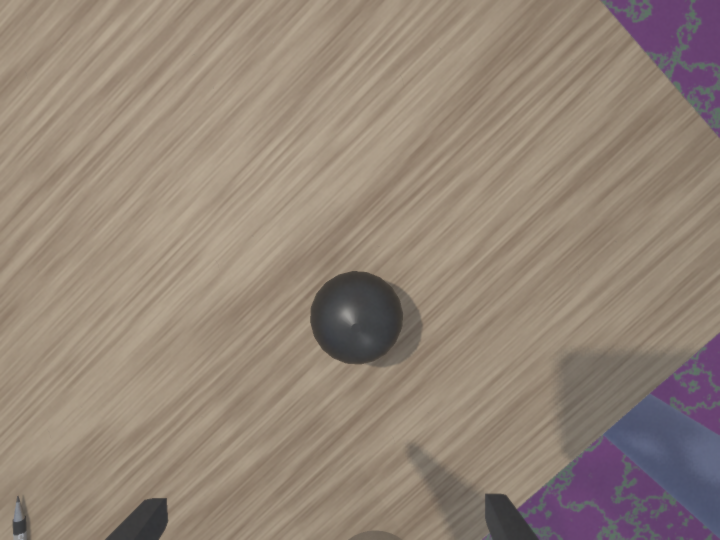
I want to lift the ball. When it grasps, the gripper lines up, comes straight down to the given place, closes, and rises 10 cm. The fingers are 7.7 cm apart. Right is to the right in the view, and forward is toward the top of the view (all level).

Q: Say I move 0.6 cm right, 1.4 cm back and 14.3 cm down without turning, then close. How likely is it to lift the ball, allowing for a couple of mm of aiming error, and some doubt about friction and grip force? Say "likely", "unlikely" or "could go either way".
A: unlikely

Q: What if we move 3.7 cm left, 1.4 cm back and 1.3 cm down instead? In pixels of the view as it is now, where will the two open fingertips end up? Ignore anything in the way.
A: (57, 527) and (337, 524)

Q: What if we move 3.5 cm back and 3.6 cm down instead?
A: (219, 538) and (452, 535)

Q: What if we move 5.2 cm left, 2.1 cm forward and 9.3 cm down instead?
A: (139, 331) and (312, 328)

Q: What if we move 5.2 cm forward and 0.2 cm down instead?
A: (161, 297) and (489, 292)

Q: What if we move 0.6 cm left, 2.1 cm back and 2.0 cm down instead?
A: (178, 534) and (442, 531)
